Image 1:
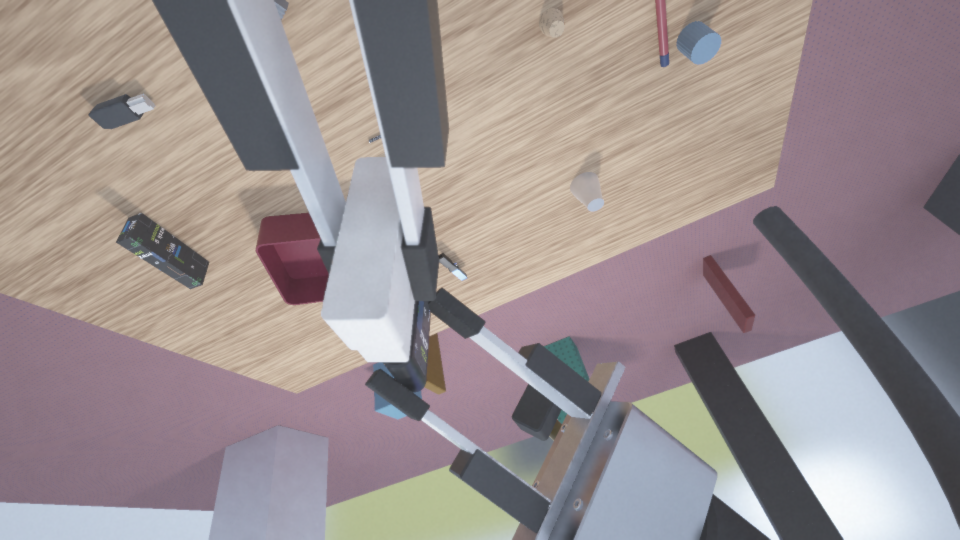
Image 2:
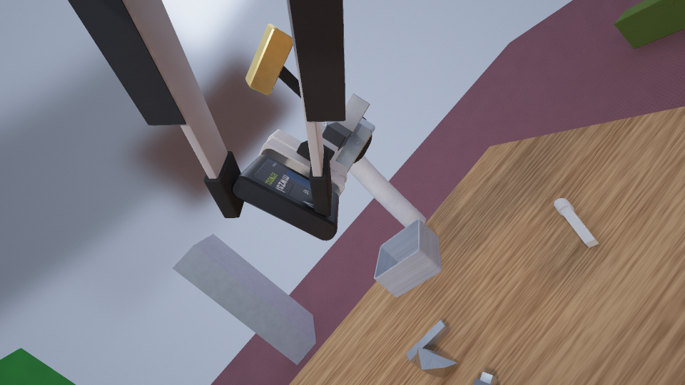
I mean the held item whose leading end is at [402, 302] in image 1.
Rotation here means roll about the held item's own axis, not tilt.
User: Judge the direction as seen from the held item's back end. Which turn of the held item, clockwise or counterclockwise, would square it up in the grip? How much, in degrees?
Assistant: Counterclockwise, 32 deg

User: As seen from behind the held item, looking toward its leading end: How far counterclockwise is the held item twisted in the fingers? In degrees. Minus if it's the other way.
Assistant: -32
